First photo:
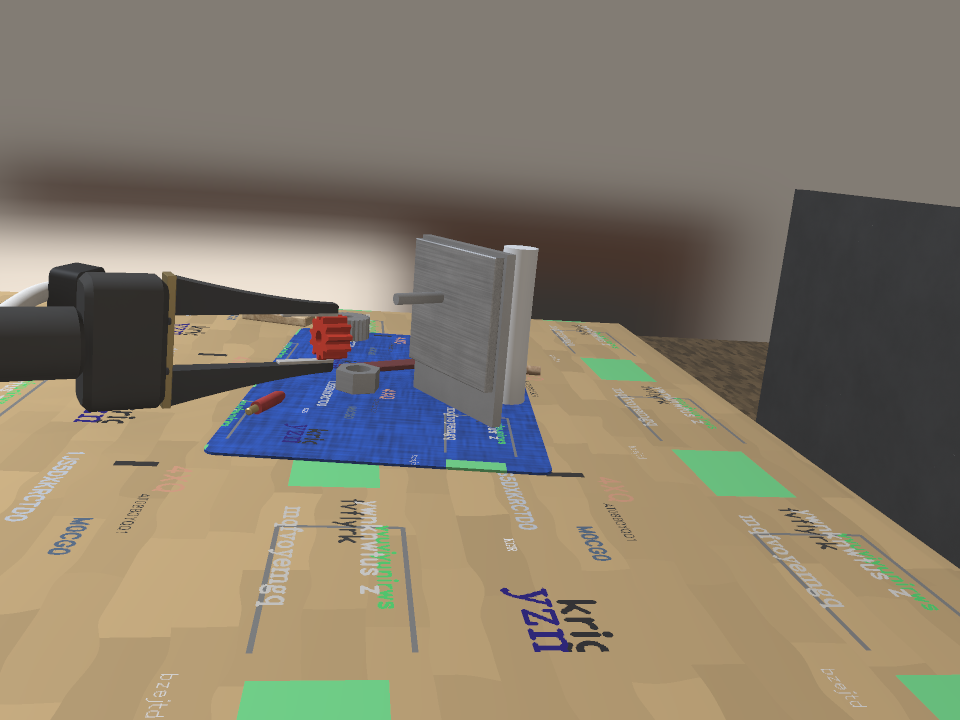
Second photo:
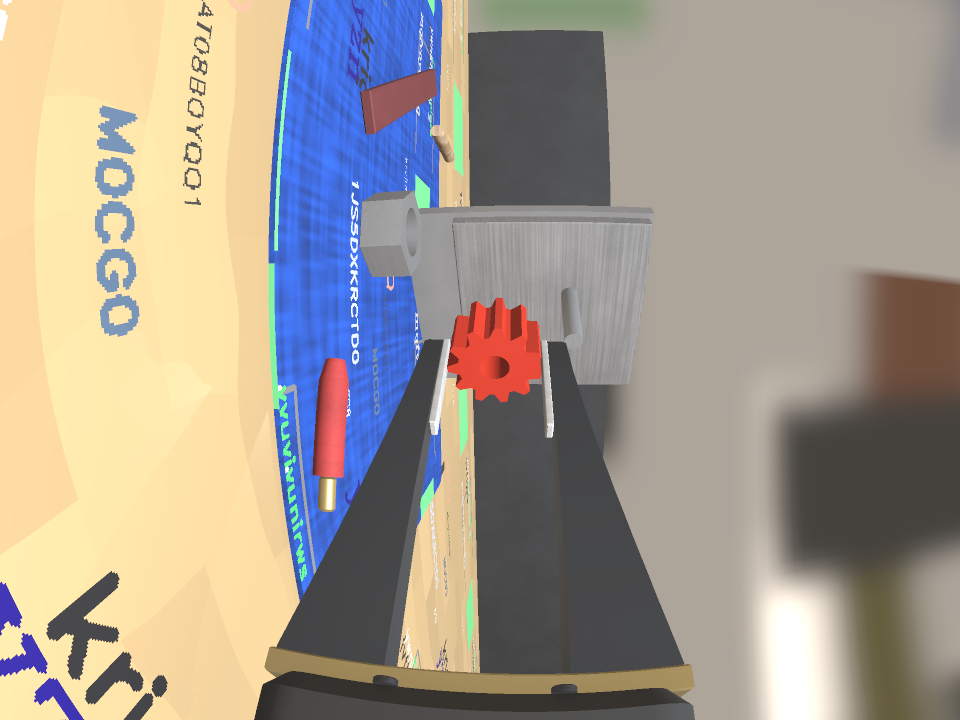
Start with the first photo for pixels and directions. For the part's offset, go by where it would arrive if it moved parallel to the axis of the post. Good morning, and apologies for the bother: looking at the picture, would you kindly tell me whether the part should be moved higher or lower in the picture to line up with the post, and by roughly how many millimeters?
Higher, by 25.8 mm
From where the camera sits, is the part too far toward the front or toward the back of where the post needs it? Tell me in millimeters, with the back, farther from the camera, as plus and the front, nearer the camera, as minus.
+32.6 mm
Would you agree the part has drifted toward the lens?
No
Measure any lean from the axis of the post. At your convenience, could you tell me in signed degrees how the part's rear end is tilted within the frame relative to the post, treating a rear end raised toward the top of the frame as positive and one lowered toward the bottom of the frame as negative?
+3°
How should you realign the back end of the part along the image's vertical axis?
Tilt it down
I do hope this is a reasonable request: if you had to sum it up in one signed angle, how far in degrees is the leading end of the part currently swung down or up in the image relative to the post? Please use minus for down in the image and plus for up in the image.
-3°
